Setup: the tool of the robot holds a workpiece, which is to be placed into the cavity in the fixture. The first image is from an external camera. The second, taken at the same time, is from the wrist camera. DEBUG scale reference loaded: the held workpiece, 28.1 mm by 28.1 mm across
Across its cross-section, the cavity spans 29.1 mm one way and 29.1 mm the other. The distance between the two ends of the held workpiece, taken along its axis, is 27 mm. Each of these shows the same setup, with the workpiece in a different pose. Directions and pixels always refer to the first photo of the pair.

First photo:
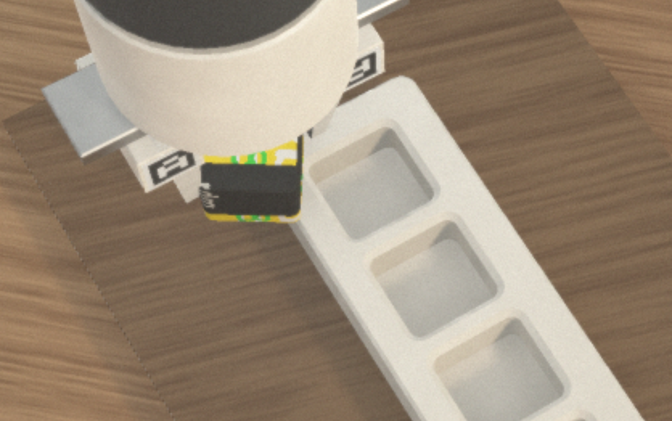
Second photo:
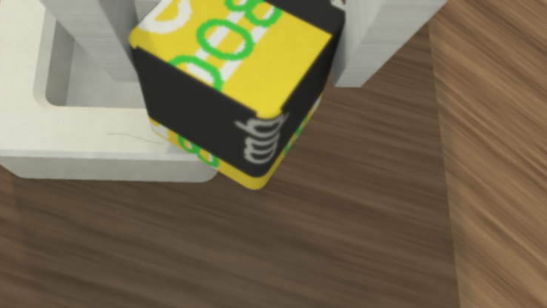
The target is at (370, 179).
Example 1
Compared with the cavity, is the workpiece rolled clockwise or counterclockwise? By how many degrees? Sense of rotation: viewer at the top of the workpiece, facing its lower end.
Clockwise, 31.6°

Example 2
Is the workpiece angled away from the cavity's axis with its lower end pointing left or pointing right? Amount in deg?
Left, 2.0°

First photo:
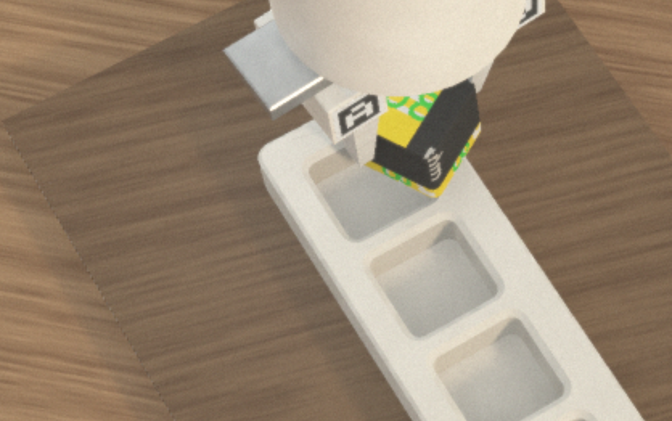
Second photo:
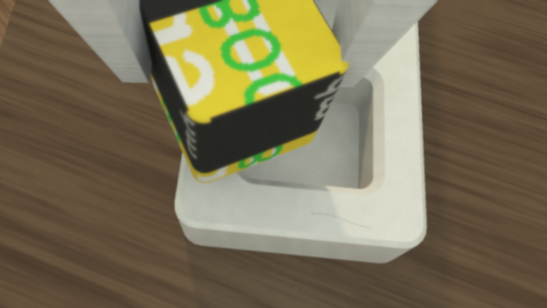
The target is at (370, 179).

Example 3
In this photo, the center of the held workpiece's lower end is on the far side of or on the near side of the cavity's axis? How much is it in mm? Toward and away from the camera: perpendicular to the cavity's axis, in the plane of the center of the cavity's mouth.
Far side, 8 mm

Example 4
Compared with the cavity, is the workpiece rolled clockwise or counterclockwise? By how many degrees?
Counterclockwise, 29.7°

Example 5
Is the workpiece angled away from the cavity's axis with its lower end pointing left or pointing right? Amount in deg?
Right, 2.5°

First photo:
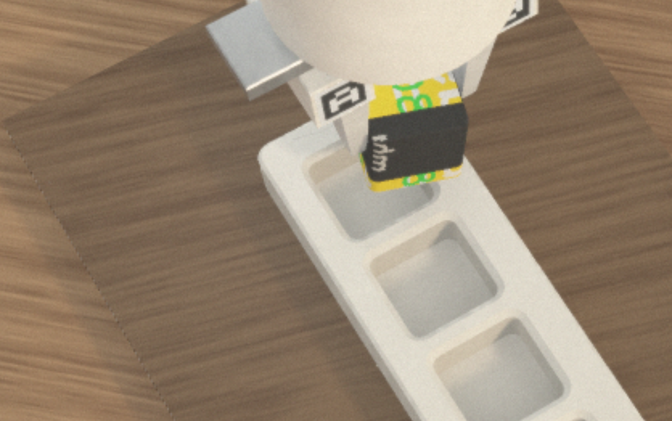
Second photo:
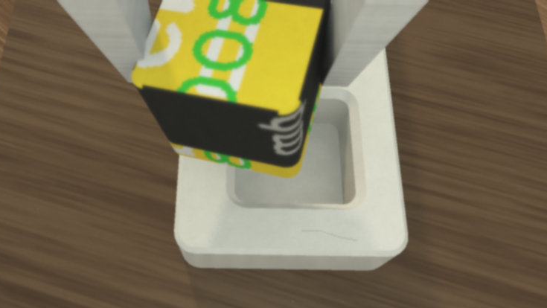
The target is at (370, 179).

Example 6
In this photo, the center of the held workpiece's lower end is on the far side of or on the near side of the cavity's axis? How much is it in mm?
Far side, 3 mm

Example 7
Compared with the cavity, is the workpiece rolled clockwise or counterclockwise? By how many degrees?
Clockwise, 15.3°

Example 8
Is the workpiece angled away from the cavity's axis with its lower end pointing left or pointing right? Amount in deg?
Left, 7.0°
